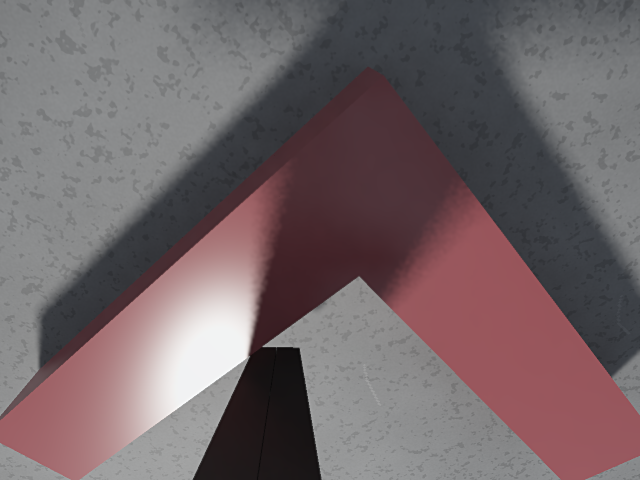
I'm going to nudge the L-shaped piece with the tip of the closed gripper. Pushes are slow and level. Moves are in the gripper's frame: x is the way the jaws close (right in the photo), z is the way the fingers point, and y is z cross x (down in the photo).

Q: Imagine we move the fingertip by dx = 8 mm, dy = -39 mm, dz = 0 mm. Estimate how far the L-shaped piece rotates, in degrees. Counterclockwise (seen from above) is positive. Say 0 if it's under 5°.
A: -17

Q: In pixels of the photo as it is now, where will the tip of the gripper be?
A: [306, 238]

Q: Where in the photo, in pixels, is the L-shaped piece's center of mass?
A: [336, 319]

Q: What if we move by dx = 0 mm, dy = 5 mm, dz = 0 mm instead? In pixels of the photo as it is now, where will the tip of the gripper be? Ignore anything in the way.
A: [278, 375]
